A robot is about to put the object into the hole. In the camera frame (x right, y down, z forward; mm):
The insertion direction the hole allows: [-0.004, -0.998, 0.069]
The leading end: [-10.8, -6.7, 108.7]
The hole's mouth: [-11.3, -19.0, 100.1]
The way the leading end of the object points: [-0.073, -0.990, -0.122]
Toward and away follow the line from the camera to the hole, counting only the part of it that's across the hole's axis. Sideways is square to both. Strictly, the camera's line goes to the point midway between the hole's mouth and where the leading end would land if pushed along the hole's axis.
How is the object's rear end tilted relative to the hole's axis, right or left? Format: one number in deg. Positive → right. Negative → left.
5.1
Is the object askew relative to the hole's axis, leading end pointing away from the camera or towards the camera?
Towards
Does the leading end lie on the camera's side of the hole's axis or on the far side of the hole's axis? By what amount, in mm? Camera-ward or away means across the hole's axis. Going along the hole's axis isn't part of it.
9 mm to the far side
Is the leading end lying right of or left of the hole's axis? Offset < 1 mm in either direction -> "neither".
Right
